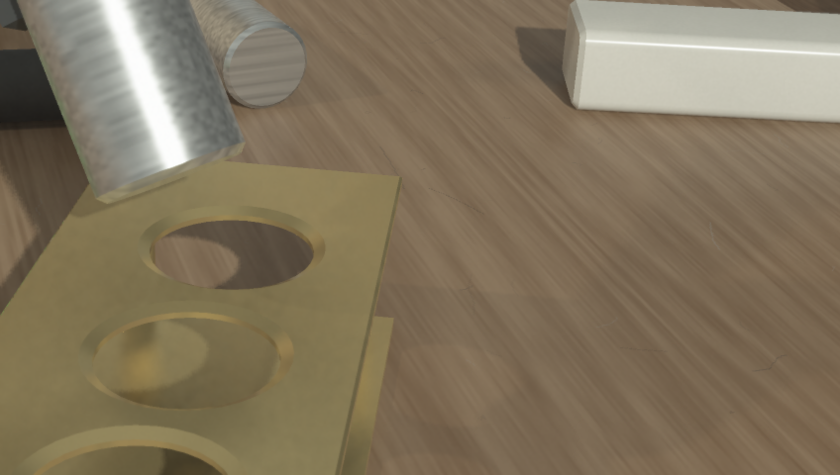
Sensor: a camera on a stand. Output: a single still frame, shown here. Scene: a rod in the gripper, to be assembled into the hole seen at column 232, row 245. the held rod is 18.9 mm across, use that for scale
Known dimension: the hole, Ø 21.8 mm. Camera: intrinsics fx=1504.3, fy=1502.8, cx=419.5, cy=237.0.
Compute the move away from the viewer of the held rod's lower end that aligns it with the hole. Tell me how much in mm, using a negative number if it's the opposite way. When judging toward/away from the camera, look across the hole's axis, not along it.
14.9
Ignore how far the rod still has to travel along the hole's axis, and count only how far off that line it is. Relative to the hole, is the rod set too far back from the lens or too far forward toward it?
Too far forward toward the lens, 14.9 mm.
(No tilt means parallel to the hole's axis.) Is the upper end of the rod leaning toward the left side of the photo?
Yes
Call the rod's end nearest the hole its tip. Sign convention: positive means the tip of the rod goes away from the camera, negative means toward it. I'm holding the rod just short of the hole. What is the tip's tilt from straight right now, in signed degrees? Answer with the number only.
-26
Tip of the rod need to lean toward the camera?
No
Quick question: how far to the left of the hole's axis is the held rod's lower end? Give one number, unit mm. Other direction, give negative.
7.2
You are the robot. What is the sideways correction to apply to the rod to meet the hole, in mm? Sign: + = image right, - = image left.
+7.2 mm
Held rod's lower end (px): (174, 178)
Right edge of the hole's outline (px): (313, 245)
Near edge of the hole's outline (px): (233, 284)
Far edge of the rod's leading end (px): (186, 175)
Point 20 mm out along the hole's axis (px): (233, 105)
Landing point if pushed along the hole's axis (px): (175, 299)
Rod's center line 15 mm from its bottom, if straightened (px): (172, 59)
